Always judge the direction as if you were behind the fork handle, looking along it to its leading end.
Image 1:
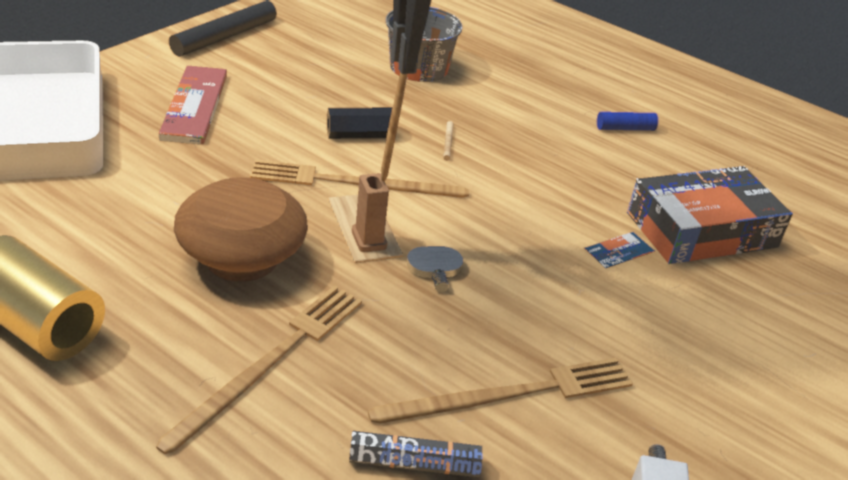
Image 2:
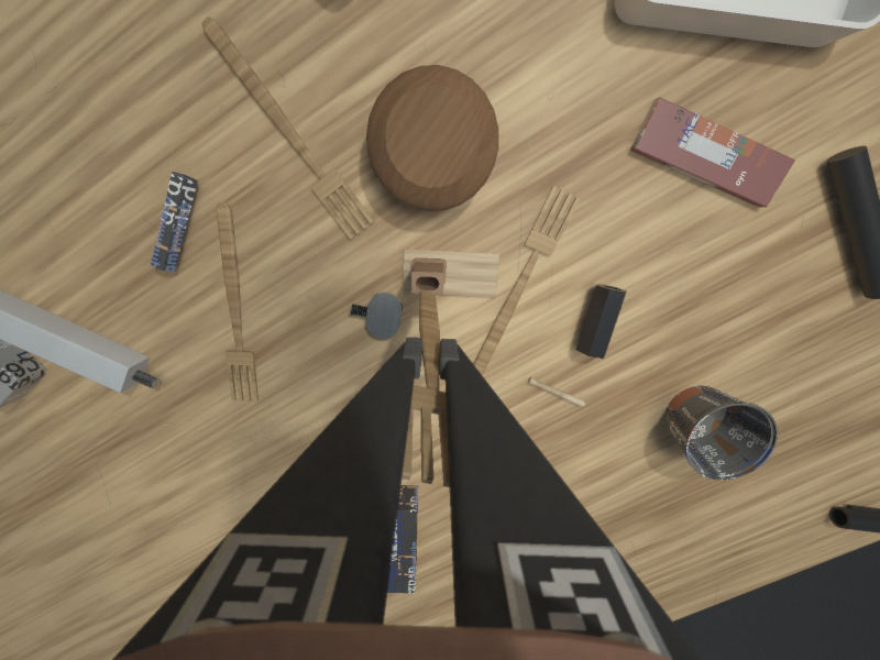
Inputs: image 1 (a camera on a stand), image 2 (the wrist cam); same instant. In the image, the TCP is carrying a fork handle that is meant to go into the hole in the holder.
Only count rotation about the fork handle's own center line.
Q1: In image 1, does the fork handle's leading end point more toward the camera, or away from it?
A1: away
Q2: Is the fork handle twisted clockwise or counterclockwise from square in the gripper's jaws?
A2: clockwise
